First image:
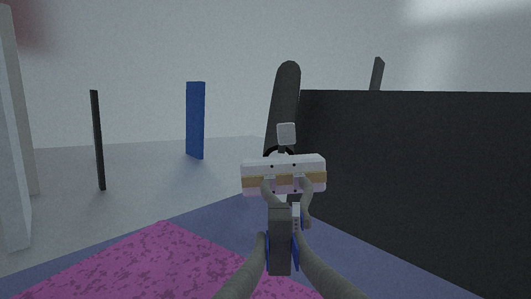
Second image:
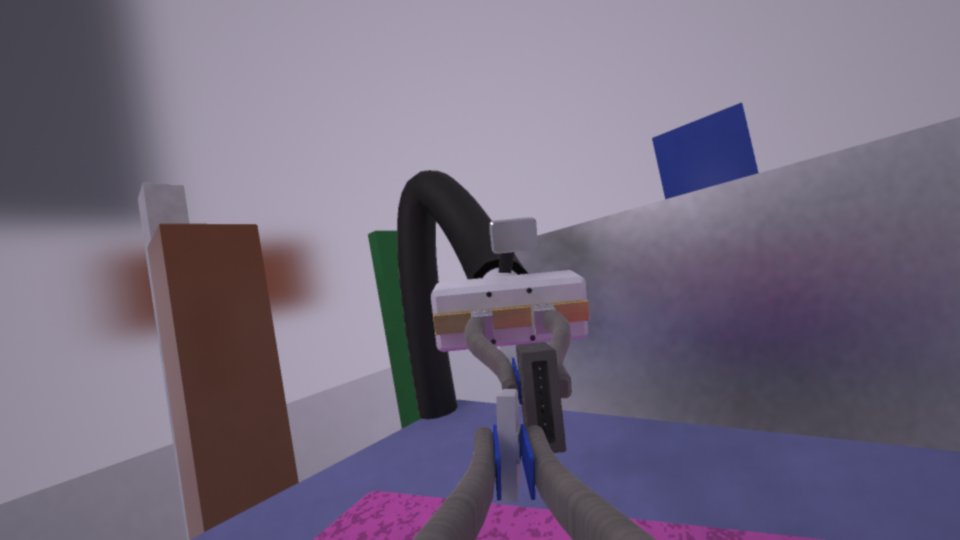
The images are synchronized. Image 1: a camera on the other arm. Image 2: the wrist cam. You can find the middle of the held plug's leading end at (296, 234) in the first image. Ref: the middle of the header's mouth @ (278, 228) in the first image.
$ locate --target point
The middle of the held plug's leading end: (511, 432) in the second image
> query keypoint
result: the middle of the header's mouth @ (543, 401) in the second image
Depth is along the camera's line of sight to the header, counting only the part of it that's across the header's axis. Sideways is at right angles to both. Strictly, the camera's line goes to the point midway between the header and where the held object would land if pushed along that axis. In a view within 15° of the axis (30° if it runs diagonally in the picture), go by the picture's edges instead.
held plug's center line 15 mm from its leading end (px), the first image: (296, 222)
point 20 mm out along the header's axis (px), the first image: (276, 214)
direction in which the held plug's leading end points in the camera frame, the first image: [-0.17, 0.32, -0.93]
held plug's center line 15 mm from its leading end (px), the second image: (508, 444)
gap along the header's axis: 5 mm
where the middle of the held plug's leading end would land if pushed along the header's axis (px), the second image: (510, 427)
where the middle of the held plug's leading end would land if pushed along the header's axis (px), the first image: (297, 238)
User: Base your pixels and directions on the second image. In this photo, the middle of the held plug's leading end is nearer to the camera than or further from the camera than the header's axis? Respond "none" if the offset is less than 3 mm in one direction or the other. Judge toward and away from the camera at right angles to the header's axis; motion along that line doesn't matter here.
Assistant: further
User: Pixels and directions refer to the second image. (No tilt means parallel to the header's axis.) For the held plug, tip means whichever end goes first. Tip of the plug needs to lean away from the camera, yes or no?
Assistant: No
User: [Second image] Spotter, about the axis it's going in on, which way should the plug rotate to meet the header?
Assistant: Counterclockwise
